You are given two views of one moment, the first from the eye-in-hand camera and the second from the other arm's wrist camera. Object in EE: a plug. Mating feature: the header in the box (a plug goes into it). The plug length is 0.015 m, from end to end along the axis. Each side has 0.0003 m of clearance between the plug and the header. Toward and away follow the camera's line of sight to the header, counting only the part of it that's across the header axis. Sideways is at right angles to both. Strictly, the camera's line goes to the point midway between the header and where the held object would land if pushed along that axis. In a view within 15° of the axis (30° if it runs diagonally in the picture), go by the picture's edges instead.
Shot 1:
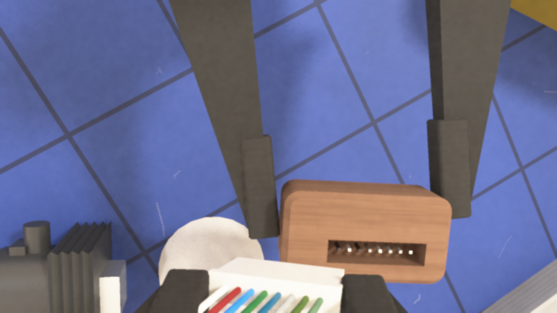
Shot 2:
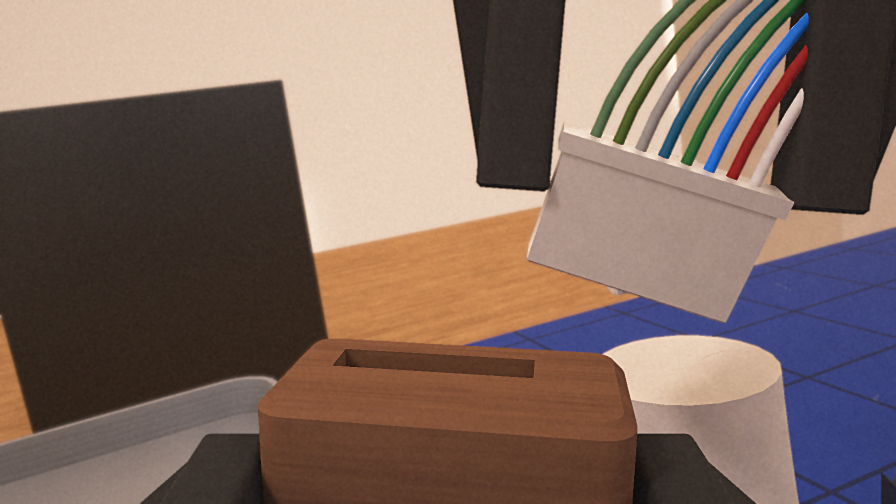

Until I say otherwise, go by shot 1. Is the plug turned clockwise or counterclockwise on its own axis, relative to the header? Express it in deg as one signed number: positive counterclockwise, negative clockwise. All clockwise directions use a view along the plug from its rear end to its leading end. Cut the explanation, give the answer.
1
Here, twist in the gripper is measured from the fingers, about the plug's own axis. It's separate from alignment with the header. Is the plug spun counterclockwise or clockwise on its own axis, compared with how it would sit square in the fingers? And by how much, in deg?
clockwise, 2°
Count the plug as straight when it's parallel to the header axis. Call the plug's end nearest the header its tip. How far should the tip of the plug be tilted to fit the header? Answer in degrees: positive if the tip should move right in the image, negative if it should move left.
-10°
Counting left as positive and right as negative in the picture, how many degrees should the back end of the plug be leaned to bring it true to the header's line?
-10°
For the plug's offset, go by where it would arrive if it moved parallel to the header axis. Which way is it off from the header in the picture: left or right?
Left
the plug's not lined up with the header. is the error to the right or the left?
to the left
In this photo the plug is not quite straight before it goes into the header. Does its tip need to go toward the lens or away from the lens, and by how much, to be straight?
Toward the lens, 16°
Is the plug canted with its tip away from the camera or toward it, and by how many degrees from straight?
Tip away from the camera, 16°
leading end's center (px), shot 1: [289, 274]
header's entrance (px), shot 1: [376, 253]
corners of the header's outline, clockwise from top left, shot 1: [328, 239], [426, 243], [424, 266], [326, 262]
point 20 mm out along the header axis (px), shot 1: [404, 290]
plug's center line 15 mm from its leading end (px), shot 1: [271, 293]
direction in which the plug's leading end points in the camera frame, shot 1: [0.23, 0.03, 0.97]
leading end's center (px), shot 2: [623, 283]
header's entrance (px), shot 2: [434, 362]
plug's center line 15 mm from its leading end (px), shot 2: [673, 162]
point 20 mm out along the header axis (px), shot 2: [435, 197]
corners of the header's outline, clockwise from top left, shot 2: [345, 348], [534, 359], [533, 378], [332, 365]
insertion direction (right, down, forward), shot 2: [-0.01, 0.97, 0.22]
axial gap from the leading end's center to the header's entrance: 10.3 mm
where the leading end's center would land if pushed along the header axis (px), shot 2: [617, 368]
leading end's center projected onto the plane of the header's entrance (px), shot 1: [286, 256]
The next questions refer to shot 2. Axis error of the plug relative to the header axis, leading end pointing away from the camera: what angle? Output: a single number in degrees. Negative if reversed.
9
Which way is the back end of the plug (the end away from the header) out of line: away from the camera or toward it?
Toward it
